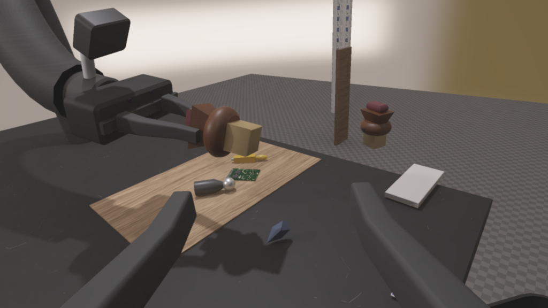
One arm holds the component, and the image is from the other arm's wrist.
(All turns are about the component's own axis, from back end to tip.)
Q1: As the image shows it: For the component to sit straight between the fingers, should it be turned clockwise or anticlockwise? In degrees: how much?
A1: 14° anticlockwise
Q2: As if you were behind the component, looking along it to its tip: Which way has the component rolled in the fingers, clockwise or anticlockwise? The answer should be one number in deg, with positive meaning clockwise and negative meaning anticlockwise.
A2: -14
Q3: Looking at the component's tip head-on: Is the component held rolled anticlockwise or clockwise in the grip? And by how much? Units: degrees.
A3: 14° clockwise
